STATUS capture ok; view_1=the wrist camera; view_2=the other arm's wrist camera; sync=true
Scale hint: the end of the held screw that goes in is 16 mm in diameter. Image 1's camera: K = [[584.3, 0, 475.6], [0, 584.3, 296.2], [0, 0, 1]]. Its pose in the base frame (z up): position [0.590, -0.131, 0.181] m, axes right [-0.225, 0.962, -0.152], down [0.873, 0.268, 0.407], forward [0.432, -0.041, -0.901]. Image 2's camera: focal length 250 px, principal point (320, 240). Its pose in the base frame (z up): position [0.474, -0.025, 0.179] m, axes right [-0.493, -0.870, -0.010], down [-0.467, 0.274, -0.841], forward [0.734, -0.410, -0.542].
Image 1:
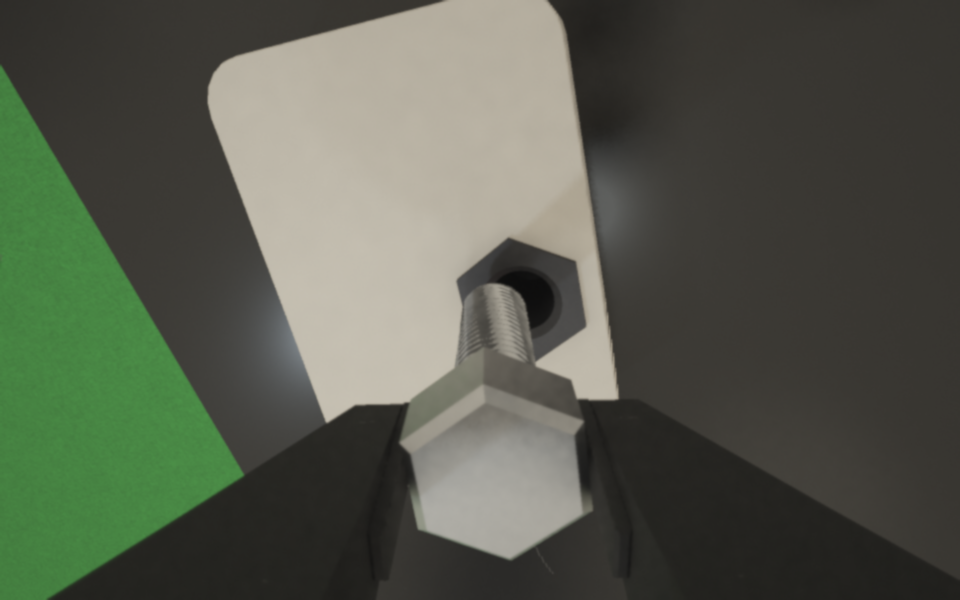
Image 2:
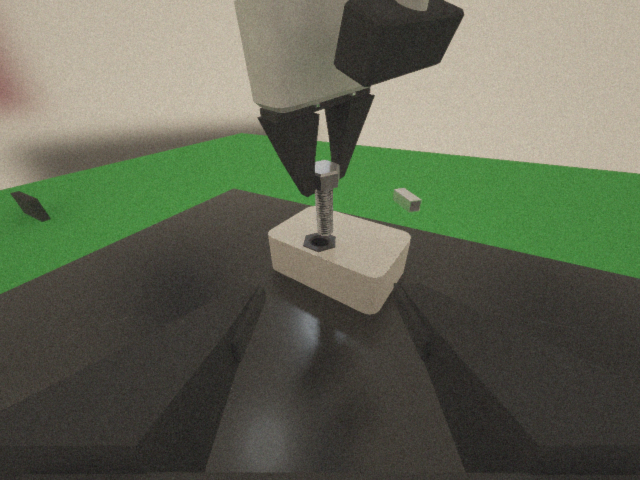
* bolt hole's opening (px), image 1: (521, 304)
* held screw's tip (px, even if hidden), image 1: (493, 312)
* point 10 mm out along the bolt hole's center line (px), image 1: (517, 321)
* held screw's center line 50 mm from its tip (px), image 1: (496, 419)
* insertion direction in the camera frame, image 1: [0.15, -0.41, 0.90]
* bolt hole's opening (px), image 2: (319, 240)
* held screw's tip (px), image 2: (325, 231)
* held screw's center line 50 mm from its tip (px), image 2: (323, 185)
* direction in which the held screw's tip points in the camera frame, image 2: [0.04, 0.74, 0.67]
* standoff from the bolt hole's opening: 8.9 mm
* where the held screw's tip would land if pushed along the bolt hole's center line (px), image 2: (325, 238)
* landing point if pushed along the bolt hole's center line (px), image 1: (497, 298)
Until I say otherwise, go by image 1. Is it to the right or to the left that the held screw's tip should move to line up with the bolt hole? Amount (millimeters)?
right, 6.2 mm
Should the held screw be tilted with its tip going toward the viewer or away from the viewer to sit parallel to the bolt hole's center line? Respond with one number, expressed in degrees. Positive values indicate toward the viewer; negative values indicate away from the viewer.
7.0
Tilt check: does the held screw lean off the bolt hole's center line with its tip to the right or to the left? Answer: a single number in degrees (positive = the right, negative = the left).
-6.3
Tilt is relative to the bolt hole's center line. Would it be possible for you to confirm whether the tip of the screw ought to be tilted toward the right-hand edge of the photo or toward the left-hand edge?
It ought to be tilted toward the right-hand edge.
